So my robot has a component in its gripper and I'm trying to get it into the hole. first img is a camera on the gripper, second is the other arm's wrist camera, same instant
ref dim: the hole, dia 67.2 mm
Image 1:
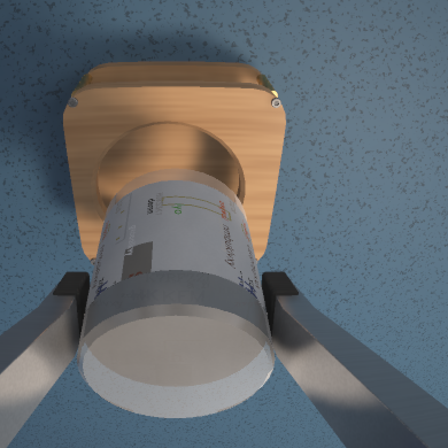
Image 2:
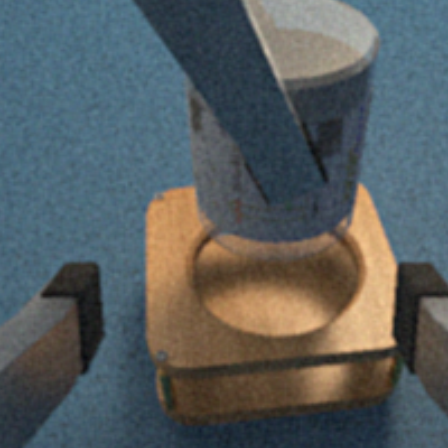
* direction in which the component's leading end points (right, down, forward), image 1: [0.00, -0.64, 0.77]
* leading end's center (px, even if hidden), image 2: (275, 207)
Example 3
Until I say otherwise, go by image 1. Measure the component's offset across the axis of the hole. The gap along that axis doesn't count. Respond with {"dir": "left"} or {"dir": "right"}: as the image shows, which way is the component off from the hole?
{"dir": "right"}
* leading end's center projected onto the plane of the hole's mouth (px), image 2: (273, 256)
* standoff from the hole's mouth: 26.9 mm
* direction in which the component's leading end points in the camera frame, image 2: [0.01, 0.72, 0.70]
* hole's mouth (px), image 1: (168, 193)
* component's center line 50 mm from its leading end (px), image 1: (175, 323)
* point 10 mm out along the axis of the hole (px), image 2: (275, 245)
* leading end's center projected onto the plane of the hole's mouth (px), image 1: (175, 192)
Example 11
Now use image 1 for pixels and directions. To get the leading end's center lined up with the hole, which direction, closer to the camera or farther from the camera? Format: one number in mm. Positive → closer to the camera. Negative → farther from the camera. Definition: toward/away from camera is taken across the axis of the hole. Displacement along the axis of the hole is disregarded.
-0.3
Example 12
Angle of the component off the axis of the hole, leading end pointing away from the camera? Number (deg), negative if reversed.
0
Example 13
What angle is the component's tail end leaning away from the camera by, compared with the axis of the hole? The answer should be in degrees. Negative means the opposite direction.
0
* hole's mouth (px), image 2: (275, 262)
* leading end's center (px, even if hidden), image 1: (175, 228)
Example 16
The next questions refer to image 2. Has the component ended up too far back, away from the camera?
Yes
